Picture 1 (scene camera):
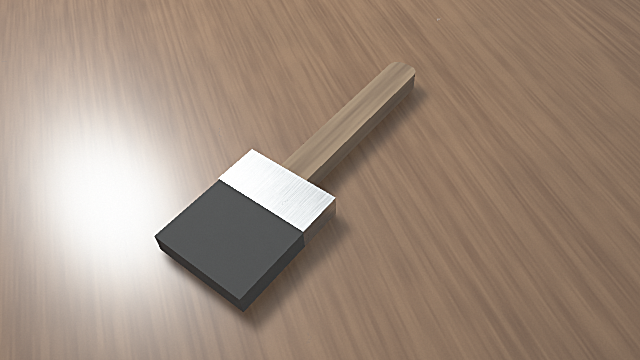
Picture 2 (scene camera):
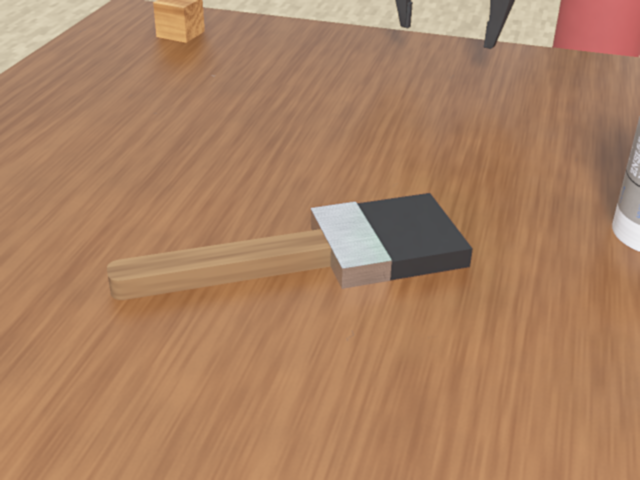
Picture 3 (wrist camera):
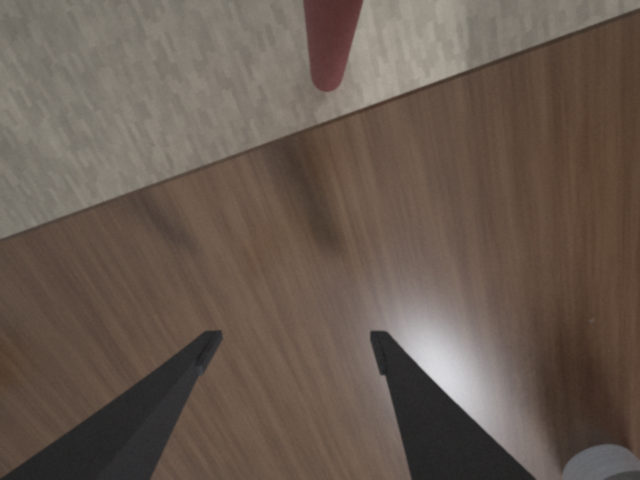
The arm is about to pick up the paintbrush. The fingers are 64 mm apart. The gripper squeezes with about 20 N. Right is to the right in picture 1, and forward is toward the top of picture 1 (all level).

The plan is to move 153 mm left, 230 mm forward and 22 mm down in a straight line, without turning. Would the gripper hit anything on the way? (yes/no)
yes
